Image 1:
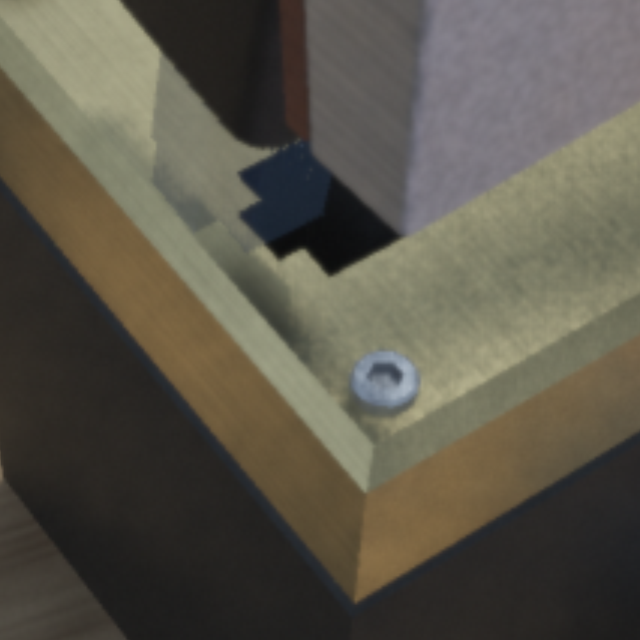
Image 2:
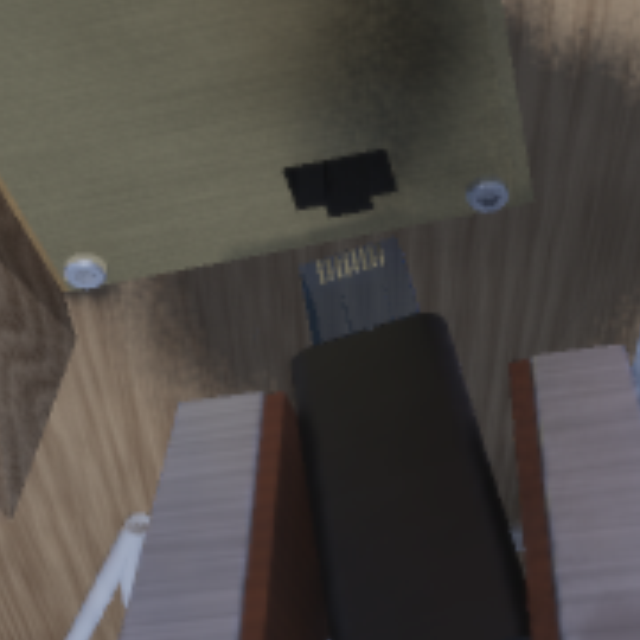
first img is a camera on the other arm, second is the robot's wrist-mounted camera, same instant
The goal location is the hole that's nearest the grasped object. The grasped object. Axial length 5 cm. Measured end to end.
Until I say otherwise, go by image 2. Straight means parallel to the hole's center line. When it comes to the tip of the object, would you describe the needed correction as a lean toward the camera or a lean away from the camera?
Toward

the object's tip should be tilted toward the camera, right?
yes

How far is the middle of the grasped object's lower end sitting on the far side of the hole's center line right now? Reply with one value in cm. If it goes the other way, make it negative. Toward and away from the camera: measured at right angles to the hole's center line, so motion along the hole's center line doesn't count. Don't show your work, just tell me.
0.74

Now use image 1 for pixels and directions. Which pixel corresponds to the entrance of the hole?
(320, 204)

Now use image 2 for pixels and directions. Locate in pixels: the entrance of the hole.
(340, 180)

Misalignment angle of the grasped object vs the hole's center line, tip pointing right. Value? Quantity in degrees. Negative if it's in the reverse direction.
-7

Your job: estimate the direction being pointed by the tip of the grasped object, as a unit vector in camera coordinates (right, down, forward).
[-0.21, -0.59, 0.78]

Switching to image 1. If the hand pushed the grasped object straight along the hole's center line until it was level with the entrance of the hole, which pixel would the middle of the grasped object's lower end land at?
(235, 244)

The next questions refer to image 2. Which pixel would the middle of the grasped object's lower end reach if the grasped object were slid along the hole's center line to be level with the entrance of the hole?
(352, 223)

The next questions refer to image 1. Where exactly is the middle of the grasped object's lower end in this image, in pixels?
(236, 177)

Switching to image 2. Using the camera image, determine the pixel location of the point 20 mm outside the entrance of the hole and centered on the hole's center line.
(347, 315)

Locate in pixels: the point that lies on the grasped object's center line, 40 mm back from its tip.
(427, 587)

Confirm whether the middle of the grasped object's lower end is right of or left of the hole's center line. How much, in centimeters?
Right, 0.11 cm

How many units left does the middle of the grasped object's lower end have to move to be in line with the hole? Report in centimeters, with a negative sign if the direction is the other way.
0.11

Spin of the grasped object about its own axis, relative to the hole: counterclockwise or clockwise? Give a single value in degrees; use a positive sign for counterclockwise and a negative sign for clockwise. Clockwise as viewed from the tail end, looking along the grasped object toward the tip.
2

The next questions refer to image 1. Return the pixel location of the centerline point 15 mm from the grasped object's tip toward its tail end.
(261, 32)

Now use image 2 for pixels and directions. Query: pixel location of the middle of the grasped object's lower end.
(354, 268)

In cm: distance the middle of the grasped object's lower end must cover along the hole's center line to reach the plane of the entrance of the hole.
0.71 cm

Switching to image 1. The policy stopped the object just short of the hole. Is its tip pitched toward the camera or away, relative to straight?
Its tip is pitched away from the camera.

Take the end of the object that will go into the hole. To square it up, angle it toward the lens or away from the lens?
Toward the lens
